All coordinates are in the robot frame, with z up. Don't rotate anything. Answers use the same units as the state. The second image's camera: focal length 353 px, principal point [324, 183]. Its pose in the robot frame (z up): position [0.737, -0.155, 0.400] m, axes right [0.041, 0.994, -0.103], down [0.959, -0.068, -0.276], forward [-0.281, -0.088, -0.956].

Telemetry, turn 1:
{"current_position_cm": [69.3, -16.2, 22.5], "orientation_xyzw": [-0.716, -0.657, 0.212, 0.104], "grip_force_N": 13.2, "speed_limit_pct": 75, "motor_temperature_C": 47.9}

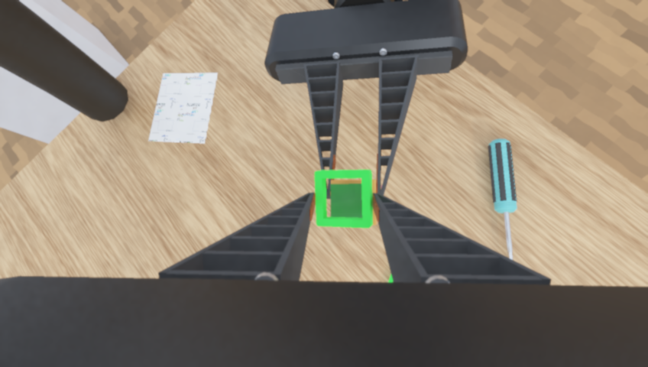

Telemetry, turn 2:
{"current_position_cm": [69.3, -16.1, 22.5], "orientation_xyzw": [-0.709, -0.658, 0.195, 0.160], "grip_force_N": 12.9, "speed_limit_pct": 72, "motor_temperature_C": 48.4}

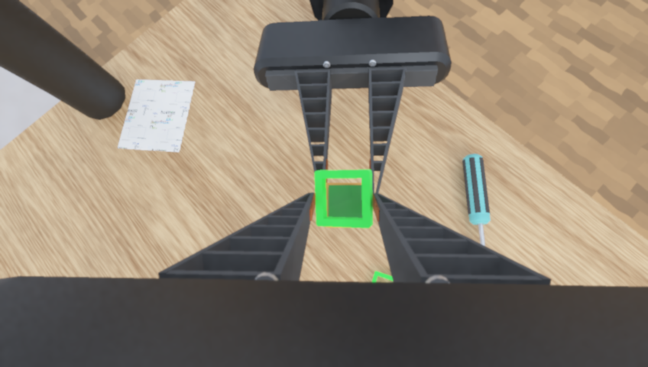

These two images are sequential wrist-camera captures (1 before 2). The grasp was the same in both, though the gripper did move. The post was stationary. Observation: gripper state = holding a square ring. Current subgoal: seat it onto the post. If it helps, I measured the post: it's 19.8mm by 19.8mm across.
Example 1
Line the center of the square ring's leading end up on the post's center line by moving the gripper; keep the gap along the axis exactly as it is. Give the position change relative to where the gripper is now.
[0.2, 0.0, 0.0]
